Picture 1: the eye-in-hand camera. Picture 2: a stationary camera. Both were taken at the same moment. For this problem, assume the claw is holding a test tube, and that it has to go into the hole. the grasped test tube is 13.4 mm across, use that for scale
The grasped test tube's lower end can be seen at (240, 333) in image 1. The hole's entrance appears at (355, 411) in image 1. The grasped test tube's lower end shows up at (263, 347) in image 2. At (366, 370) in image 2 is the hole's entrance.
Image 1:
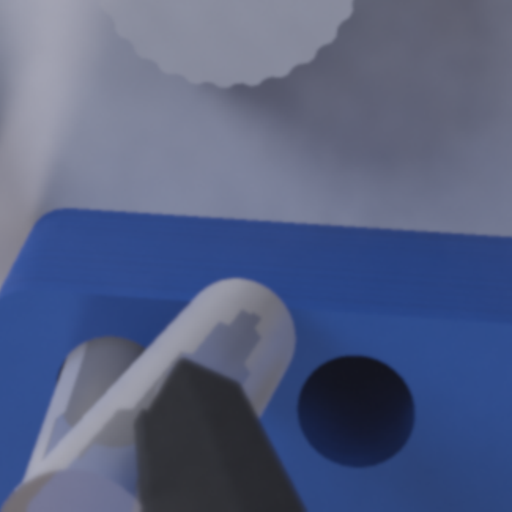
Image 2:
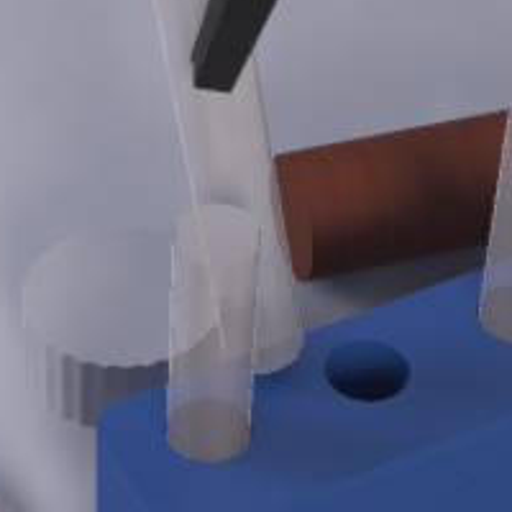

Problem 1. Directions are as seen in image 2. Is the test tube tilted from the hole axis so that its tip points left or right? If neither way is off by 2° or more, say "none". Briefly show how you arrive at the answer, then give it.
Tip at (263, 347)
50 mm back along its center line: (220, 110)
If it were straight, that would be at (279, 115)
The difference has a component of 59.1 px left
At about 6.62 px/mm, that's 59.1 / 6.62 = 8.9 mm
Its tail end leans asin(8.9 / 50) = 10° that way, so its tip points right
Final answer: right
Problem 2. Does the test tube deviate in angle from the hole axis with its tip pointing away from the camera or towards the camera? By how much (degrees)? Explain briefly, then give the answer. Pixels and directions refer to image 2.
If it were straight, the test tube would be seen about 45° from end-on
It's seen about 47° from end-on
Its tail end leans 47 - 45 = 2° away from the camera, so its tip points towards the camera
Final answer: 2° towards
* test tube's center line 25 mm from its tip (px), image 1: (203, 384)
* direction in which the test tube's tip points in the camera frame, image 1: [0.26, 0.03, 0.96]
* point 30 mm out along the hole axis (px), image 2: (381, 237)
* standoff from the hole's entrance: 3.0 mm
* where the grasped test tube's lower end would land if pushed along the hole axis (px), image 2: (262, 360)
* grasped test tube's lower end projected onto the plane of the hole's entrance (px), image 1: (241, 325)
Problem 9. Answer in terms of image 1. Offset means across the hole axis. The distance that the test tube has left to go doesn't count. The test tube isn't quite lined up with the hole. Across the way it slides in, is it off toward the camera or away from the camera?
toward
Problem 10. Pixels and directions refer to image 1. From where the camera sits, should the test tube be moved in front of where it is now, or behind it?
behind
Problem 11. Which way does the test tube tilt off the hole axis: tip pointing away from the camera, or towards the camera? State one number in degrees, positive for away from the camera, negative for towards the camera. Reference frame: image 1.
+7
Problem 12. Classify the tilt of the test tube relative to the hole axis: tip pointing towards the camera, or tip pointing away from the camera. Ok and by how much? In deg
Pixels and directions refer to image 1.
7° away
